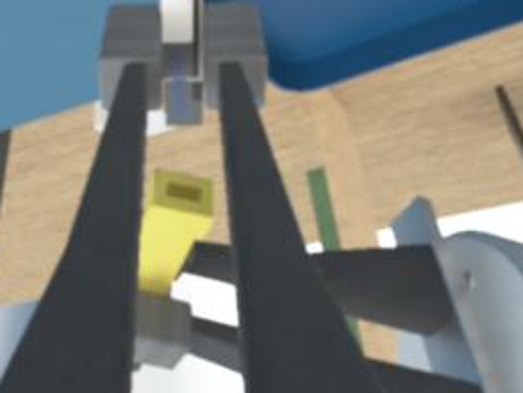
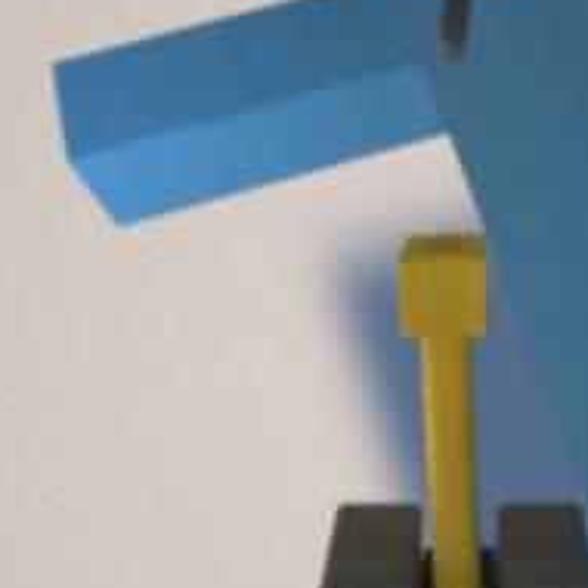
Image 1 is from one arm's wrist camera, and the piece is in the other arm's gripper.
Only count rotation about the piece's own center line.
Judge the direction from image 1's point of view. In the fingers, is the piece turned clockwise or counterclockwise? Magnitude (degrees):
clockwise, 1°
